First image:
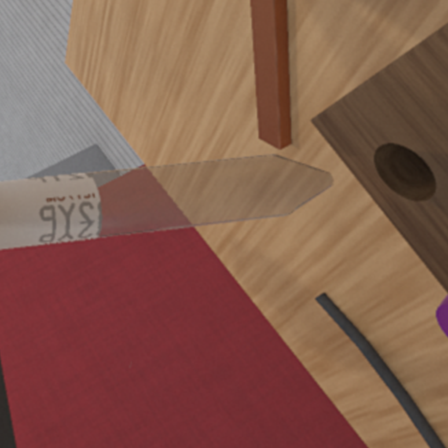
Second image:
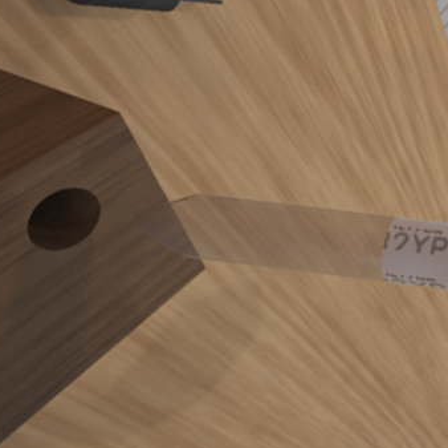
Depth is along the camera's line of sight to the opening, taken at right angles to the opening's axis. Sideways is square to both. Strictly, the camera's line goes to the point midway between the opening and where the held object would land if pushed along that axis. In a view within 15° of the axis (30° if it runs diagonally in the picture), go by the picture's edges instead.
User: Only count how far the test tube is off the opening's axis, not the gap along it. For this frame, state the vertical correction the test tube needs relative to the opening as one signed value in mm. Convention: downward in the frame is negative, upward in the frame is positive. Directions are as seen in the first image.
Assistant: -6.1 mm
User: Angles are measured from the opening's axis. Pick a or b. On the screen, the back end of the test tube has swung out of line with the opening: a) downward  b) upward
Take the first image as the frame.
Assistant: b
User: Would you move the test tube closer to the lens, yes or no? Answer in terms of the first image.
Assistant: Yes
